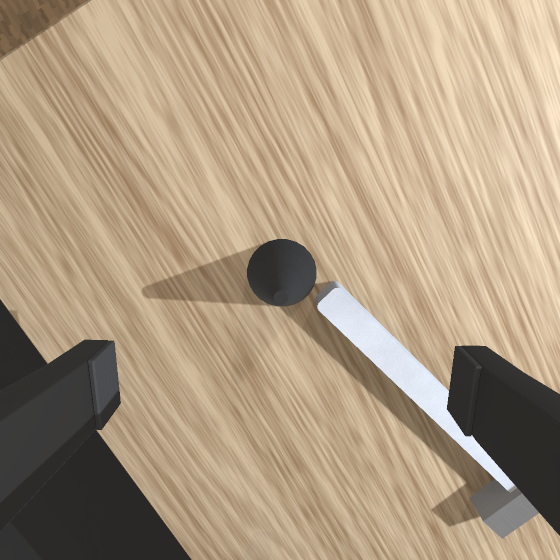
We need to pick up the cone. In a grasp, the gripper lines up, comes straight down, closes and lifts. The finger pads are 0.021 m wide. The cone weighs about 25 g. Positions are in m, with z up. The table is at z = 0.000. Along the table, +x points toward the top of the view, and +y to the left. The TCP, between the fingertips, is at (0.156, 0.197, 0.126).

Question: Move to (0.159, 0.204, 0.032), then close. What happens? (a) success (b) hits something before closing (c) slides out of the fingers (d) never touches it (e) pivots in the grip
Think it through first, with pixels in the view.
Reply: Open fingertips: (176, 281) and (368, 284)
Their height above the table: 0.032 m
Way in: clear.
The fingers overlap it by 0.018 m from their tips.
Width at the pads: 0.019 m
Once gripped, the pads press on it about 20° from head-on.
Weight: about 25 g
Center of mass: (281, 279), 0.000 m horizontally from the middle of where it's gripped
The pads can hold that.
Answer: a
